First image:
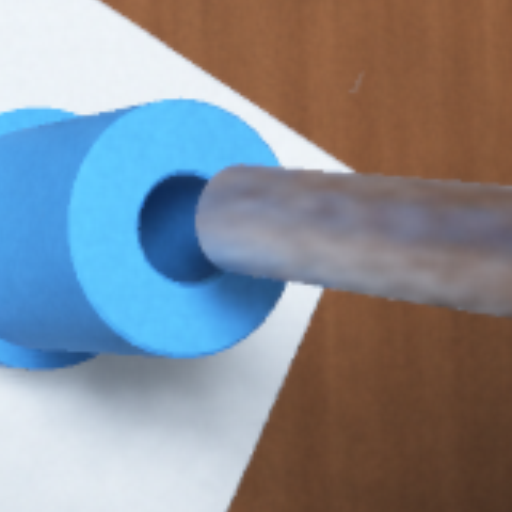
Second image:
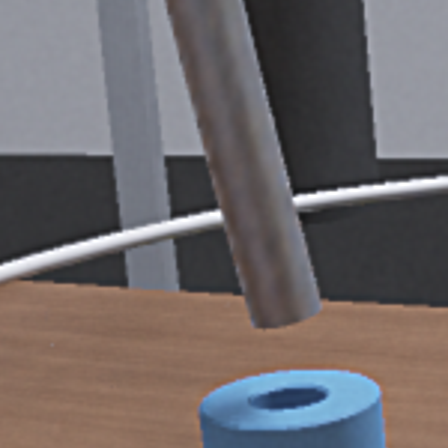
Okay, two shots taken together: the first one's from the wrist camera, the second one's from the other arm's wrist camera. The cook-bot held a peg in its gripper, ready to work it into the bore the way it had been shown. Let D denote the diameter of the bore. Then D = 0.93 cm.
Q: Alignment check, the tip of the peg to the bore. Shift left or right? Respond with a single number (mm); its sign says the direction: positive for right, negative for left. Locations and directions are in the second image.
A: -0.9
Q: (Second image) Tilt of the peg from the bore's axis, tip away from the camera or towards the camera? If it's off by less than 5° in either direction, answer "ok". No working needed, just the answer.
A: ok
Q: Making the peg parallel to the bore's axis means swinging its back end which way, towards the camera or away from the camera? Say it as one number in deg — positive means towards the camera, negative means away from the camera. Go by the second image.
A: -1
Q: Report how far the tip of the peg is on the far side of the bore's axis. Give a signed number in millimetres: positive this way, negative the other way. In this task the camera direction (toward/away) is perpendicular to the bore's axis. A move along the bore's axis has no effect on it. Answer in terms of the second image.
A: 0.4
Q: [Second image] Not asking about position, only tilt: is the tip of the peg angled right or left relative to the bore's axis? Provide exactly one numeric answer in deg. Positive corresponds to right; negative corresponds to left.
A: 9
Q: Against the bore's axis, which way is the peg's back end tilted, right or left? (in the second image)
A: Left
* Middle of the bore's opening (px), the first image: (189, 228)
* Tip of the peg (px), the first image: (240, 218)
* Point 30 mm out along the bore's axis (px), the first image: (395, 214)
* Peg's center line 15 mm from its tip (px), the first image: (362, 233)
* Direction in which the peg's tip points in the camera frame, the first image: [-0.62, -0.12, 0.77]
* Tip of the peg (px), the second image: (286, 315)
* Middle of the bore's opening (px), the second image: (288, 396)
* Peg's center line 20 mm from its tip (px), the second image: (243, 155)
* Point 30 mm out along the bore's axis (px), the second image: (262, 150)
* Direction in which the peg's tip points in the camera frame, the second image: [0.22, 0.95, 0.23]
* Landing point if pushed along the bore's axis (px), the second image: (295, 394)
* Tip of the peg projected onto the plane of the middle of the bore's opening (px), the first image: (180, 223)
